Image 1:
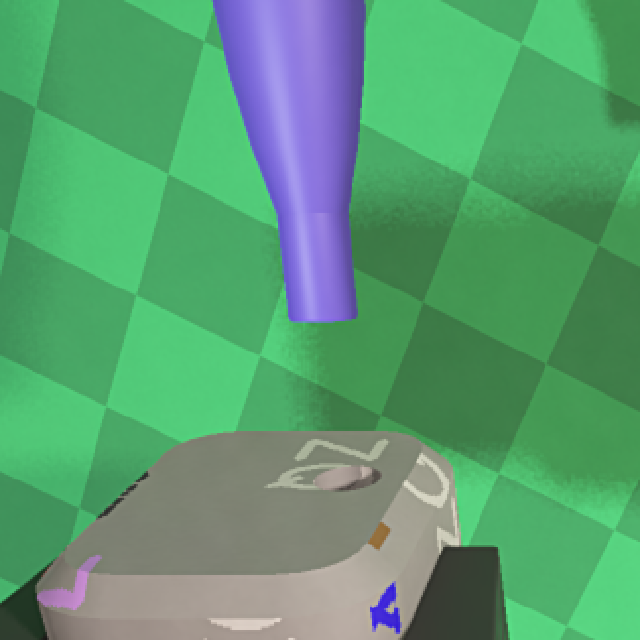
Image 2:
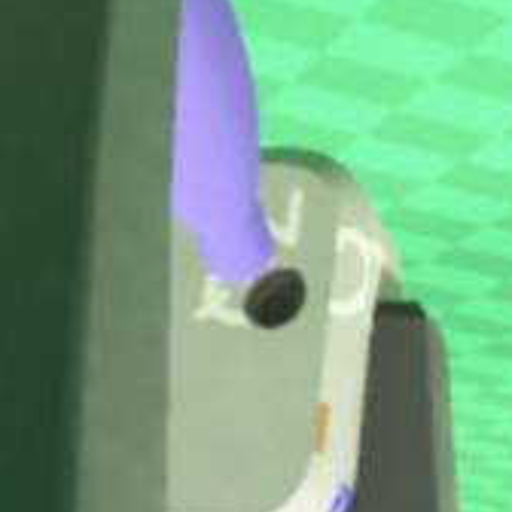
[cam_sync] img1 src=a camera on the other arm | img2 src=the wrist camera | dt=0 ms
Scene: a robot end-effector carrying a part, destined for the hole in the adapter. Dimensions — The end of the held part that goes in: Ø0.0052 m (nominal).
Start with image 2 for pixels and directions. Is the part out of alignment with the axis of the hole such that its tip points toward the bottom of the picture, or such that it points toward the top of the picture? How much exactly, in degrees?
10.8° down
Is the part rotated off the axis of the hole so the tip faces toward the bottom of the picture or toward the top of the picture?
Down
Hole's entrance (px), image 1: (347, 478)
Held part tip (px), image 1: (323, 319)
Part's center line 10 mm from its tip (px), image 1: (309, 182)
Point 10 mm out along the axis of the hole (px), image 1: (329, 359)
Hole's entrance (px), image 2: (273, 295)
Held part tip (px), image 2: (240, 251)
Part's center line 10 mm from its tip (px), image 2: (214, 190)
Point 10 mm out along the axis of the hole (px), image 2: (248, 263)
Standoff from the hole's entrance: 13.1 mm
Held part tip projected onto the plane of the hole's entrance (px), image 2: (273, 294)
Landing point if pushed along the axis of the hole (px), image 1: (348, 478)
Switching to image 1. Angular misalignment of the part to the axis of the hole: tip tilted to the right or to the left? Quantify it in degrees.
2.5° left
